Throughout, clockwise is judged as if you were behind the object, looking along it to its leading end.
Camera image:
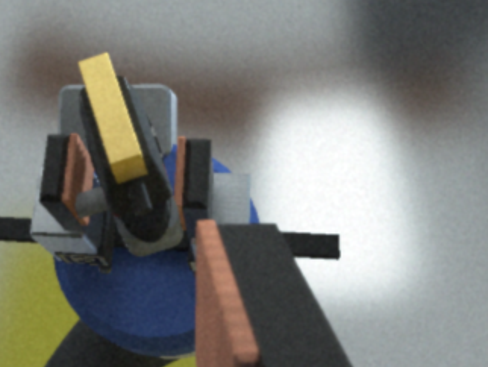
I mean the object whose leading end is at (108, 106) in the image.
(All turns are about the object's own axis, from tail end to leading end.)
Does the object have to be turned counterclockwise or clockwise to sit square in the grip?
Counterclockwise
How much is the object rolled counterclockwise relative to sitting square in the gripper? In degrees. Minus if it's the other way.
-22
